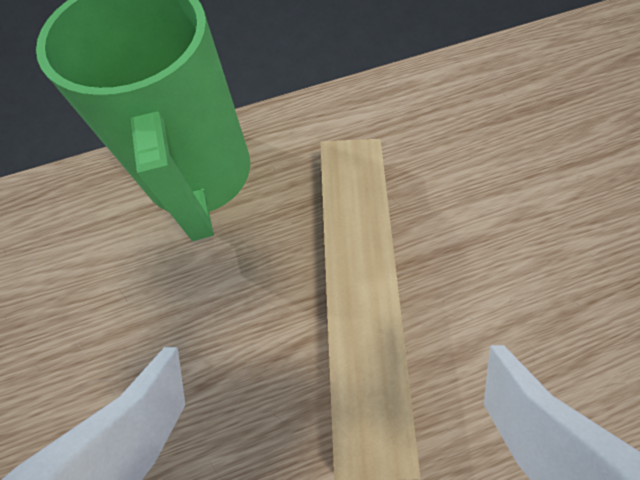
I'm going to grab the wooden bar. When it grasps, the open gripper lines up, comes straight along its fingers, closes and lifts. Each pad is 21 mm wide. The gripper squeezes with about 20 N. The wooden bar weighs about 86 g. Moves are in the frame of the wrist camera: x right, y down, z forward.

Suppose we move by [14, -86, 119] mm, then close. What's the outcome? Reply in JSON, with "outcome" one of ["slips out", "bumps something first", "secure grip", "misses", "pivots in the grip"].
{"outcome": "secure grip"}
